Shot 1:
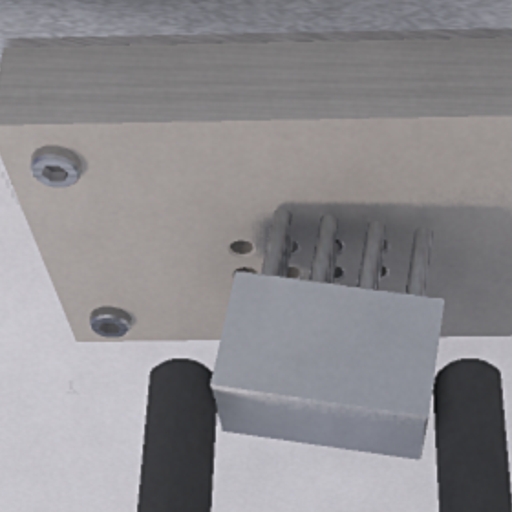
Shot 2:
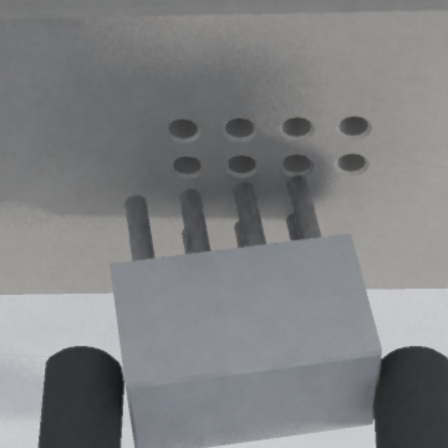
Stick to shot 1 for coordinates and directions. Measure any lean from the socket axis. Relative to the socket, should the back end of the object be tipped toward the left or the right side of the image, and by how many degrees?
Toward the right side, 9 degrees
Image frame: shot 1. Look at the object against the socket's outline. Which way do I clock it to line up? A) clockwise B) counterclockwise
B
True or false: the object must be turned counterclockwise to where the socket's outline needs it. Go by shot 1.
True
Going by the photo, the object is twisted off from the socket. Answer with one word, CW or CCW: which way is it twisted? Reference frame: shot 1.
CW
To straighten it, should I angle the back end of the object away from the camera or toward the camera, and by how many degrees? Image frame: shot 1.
Toward the camera, 5 degrees
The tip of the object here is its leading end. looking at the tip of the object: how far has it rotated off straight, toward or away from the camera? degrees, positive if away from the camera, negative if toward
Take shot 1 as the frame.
-5°
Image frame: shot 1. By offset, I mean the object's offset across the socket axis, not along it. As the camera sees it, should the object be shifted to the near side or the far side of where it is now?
the far side
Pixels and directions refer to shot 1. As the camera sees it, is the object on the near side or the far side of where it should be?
the near side
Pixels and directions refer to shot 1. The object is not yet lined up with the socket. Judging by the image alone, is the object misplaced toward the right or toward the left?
Toward the right
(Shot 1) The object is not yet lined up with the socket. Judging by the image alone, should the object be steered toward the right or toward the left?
Toward the left
